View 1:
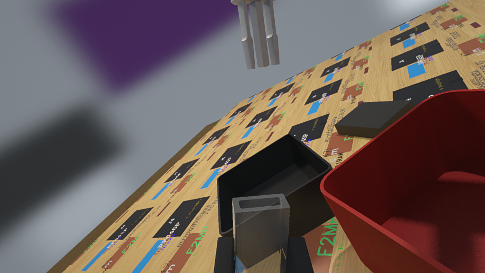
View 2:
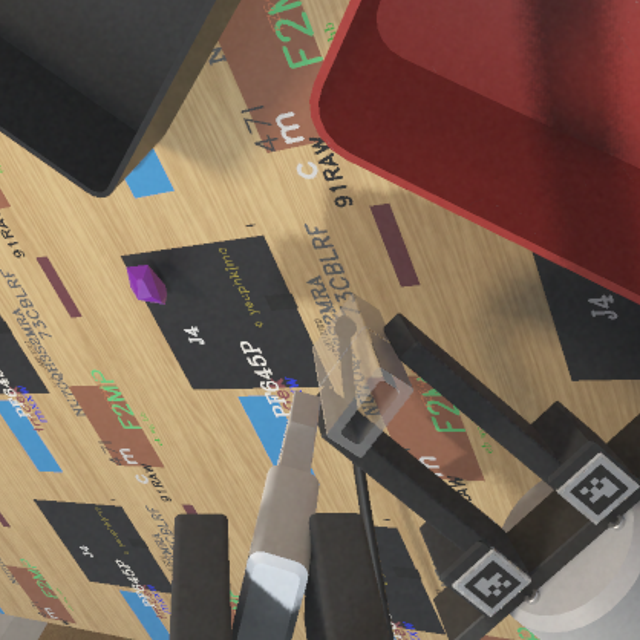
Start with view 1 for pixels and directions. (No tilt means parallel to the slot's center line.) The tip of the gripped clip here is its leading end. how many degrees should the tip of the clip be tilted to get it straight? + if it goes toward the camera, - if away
-2.5°
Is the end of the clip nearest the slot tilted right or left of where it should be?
right
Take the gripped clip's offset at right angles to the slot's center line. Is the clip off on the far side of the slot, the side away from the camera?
Yes
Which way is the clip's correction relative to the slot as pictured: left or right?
Left
